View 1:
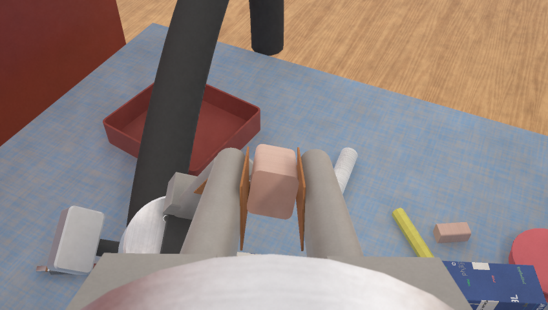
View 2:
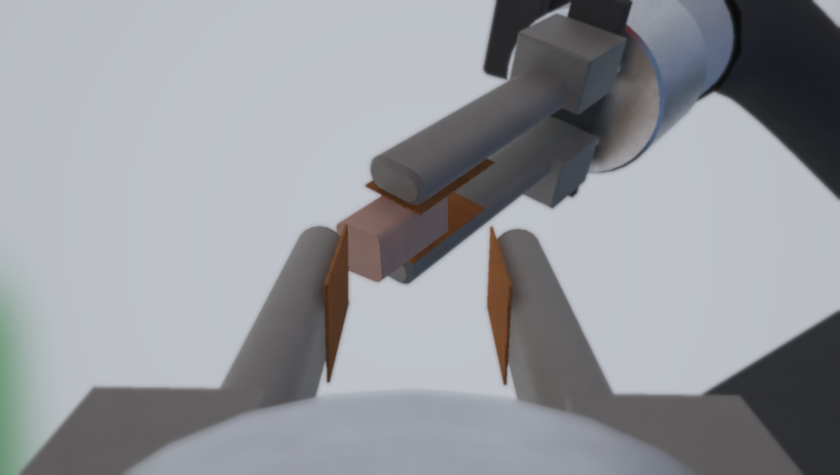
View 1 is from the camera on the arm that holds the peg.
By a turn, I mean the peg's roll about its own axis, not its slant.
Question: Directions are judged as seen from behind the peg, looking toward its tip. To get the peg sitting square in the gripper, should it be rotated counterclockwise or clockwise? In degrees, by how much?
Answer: counterclockwise, 10°

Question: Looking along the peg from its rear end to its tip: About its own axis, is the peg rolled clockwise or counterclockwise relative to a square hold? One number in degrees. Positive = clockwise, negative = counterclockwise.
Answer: 10

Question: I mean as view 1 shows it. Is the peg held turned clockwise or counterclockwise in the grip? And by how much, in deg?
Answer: clockwise, 10°
